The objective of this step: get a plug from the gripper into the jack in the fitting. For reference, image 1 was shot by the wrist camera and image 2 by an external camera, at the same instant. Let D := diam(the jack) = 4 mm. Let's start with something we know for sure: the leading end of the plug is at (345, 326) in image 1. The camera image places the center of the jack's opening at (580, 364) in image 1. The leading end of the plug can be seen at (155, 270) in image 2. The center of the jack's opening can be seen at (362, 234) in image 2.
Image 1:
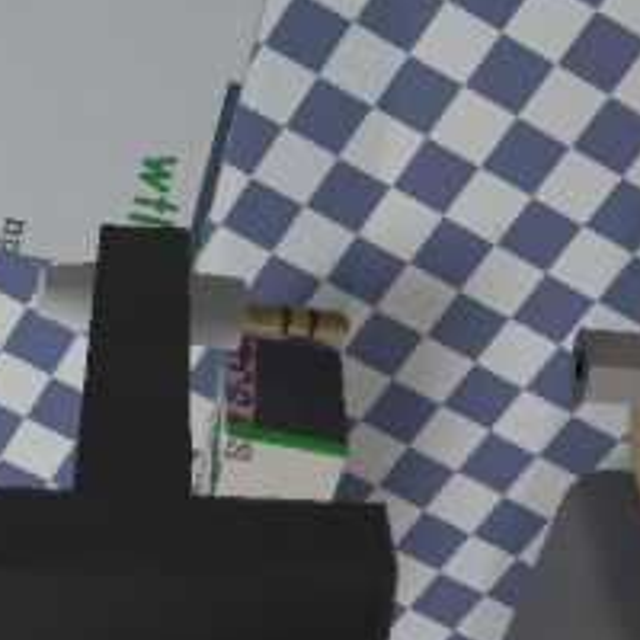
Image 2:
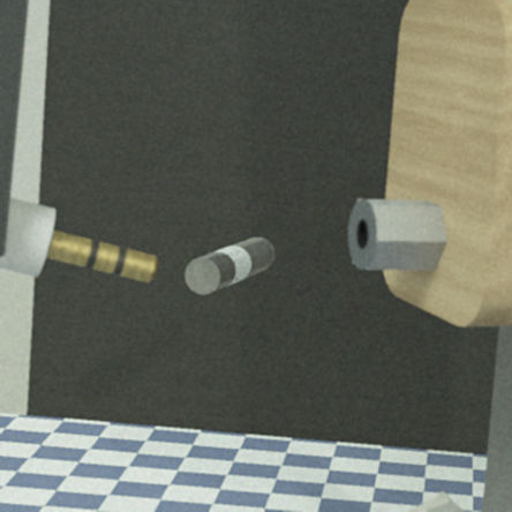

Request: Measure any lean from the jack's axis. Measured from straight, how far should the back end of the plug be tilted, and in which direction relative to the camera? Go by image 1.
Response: 15.4°, away from the camera
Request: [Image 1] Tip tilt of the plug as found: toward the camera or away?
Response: As found, the tip is tilted 15.4° away from the camera.
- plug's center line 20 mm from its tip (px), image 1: (189, 308)
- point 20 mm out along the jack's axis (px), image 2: (219, 232)
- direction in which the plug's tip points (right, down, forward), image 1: [0.96, 0.11, 0.24]
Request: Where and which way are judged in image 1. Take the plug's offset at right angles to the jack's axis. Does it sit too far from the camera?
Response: Yes.
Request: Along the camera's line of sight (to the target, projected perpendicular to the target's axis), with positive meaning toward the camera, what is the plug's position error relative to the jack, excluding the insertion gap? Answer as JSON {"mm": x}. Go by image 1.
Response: {"mm": -4}
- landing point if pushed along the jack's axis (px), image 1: (573, 342)
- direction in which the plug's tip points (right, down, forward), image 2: [0.91, 0.25, 0.33]
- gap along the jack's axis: 28 mm
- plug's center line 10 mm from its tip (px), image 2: (77, 250)
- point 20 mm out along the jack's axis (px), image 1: (413, 353)
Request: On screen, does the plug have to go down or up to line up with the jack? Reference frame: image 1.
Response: Down
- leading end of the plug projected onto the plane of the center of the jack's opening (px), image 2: (358, 270)
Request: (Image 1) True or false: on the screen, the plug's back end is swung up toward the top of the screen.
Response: True
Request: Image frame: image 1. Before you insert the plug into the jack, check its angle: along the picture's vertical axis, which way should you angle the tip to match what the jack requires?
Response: Up
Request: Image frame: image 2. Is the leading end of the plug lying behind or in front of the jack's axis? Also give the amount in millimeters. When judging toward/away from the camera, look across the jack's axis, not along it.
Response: 1 mm behind
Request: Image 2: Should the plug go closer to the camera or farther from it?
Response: Closer
